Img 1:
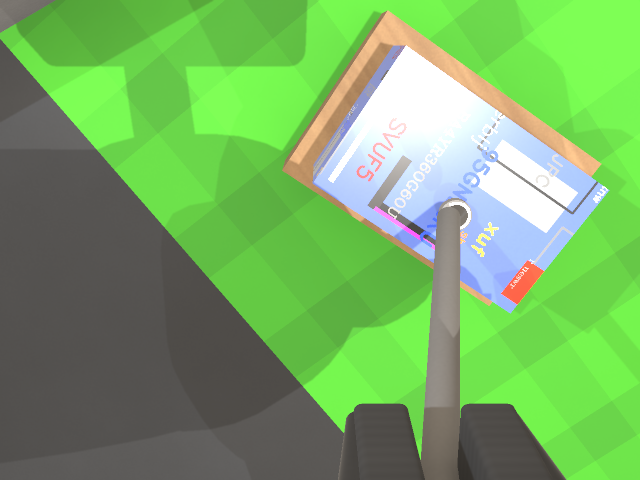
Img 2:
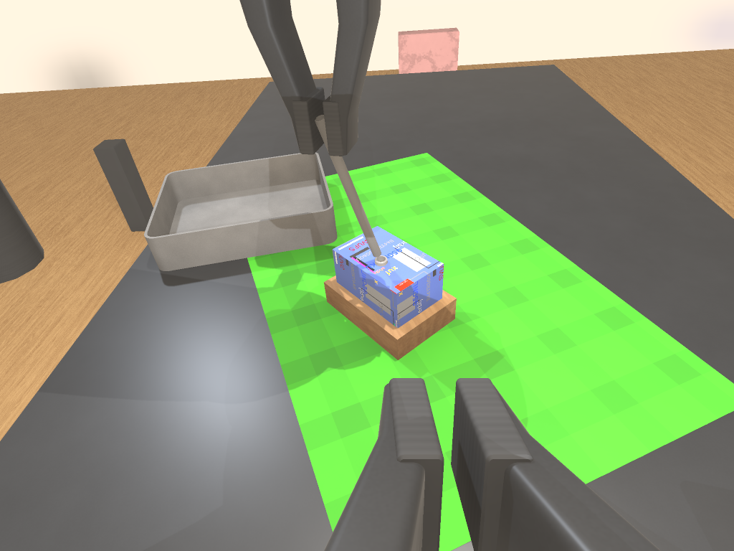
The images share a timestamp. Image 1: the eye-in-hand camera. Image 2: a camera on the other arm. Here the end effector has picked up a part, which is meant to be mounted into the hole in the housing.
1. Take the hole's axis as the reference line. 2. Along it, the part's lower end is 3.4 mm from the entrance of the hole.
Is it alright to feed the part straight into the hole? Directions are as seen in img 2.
No. Swing the part's back end 14° right and 10° farther from the camera, pivoting on its tip. Move the part 2.4 mm right and 1.4 mm closer to the camera. Then push it straight in.

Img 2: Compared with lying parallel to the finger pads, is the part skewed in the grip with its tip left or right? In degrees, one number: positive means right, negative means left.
+10
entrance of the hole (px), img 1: (456,216)
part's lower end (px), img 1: (448,217)
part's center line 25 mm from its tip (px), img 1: (446,265)
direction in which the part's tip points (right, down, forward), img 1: [0.18, -0.48, 0.86]
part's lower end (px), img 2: (377,254)
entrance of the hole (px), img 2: (381,258)
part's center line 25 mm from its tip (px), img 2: (366,228)
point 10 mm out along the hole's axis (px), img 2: (380,246)
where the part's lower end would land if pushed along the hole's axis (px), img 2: (377,257)
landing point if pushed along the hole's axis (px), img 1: (446,214)
